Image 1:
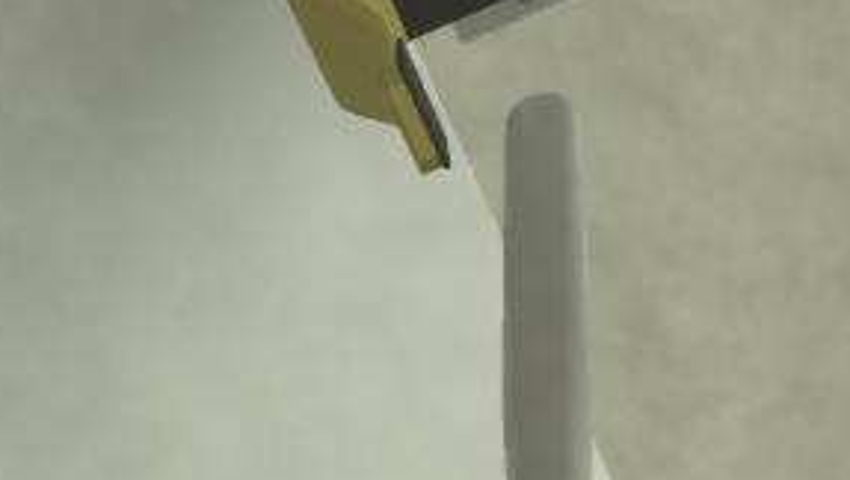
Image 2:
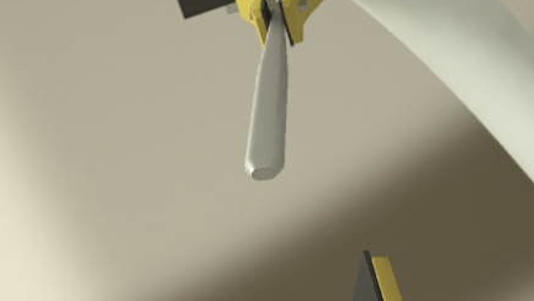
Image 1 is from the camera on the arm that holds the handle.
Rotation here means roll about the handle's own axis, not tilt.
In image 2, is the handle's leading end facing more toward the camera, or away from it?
Toward
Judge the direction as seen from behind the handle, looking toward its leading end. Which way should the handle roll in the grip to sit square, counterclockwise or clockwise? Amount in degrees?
Clockwise, 9°
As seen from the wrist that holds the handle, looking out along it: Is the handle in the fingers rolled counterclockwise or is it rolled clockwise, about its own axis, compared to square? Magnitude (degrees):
Counterclockwise, 9°
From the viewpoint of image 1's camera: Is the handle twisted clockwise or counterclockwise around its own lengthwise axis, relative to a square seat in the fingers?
Counterclockwise
